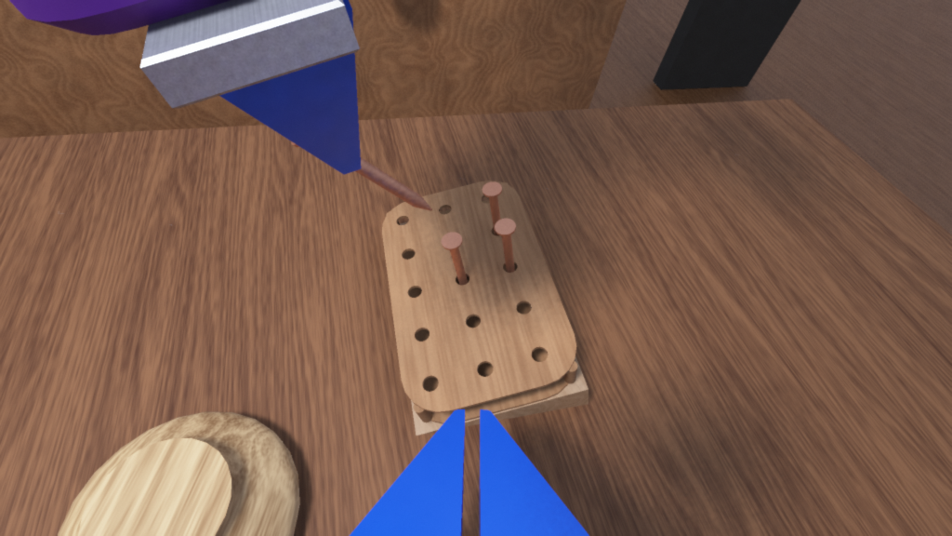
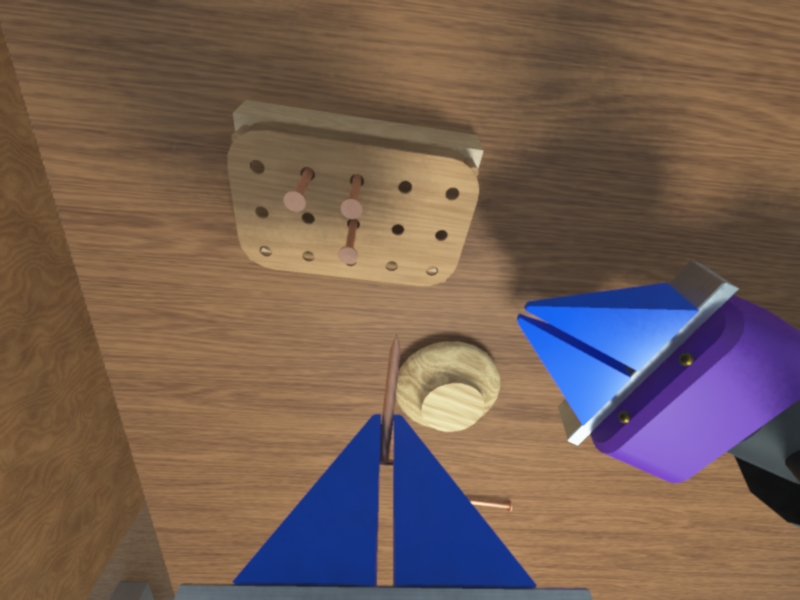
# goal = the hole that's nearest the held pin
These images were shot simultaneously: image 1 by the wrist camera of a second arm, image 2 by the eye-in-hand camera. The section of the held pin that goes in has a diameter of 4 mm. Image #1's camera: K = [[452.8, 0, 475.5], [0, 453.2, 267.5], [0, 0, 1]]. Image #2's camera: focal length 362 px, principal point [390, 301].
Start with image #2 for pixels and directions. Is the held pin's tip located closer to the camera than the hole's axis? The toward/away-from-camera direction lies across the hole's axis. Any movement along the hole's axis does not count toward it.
No
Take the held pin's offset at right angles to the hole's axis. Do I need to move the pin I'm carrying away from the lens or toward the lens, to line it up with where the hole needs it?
I need to move it toward the lens.
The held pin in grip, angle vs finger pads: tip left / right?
Right
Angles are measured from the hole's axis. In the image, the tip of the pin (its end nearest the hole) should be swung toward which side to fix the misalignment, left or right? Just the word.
left
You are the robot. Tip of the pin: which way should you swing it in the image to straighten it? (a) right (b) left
b
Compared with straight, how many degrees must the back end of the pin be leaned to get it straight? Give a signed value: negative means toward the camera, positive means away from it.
-33.0°
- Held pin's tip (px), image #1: [431, 210]
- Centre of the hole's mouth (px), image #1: [473, 320]
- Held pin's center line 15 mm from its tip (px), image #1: [393, 186]
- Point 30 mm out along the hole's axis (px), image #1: [462, 283]
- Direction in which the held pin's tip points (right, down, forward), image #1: [0.65, 0.36, 0.67]
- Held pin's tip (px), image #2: [397, 334]
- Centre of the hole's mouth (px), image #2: [397, 229]
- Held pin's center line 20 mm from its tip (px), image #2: [390, 389]
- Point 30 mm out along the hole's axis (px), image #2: [398, 263]
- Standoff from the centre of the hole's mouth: 0.0720 m
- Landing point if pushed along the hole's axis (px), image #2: [395, 234]
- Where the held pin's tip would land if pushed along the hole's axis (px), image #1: [466, 321]
